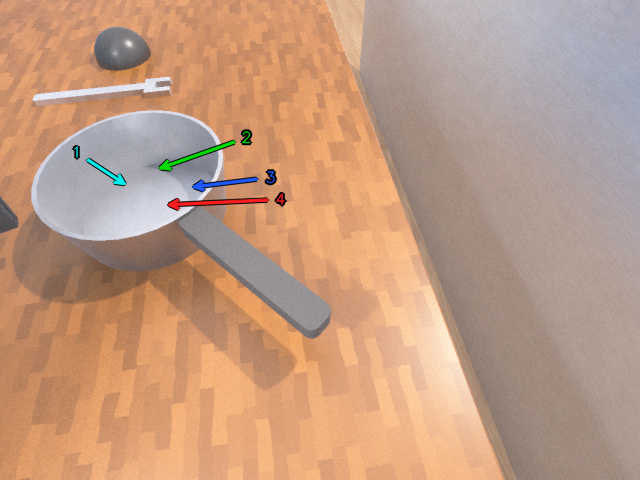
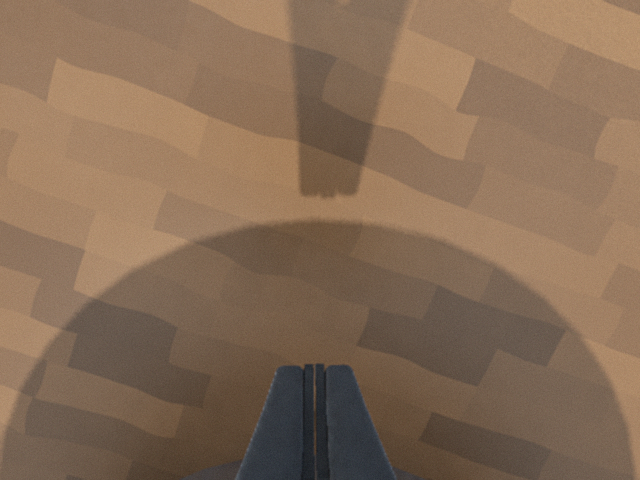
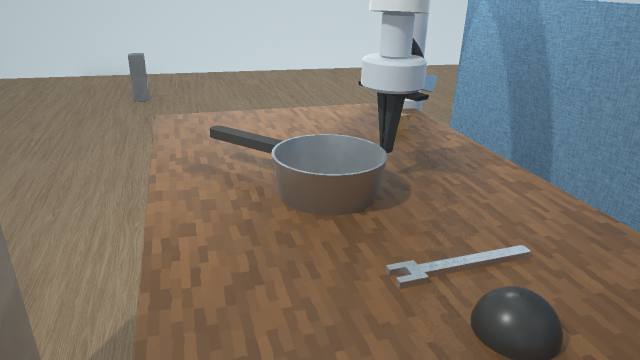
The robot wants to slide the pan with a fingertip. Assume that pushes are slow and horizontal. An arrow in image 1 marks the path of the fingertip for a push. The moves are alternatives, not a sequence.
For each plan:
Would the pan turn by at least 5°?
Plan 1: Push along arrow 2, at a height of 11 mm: Yes.
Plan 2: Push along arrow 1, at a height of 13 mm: No.
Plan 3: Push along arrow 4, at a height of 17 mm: No.
